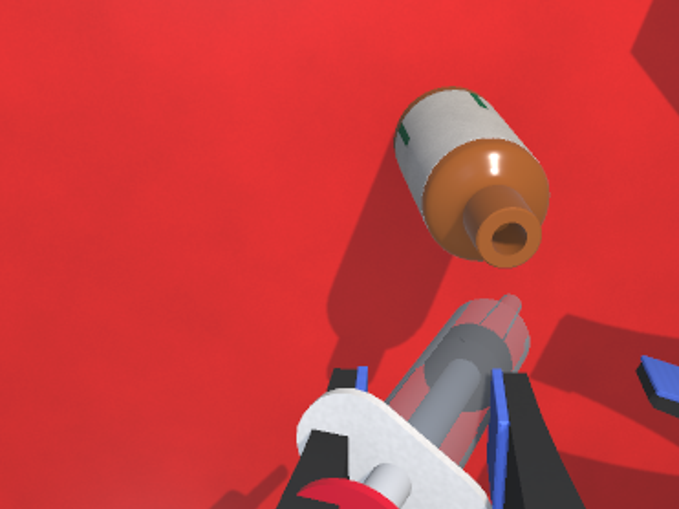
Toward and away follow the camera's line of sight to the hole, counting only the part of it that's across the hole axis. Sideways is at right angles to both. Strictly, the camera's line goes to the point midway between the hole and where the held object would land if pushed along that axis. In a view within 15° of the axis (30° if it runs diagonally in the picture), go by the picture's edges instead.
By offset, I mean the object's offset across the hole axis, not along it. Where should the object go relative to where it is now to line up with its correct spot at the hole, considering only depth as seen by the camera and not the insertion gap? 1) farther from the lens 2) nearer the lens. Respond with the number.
1
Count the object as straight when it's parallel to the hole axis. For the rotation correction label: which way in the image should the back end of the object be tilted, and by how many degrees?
Right, 22°
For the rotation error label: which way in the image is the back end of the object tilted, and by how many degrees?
Left, 22°
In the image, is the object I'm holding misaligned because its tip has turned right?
Yes
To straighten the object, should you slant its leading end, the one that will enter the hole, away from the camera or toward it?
toward
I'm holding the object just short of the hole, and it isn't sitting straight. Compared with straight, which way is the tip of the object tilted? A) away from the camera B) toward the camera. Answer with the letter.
A
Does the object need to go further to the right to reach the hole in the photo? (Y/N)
Y
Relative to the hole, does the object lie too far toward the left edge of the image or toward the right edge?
It lies too far toward the left edge.
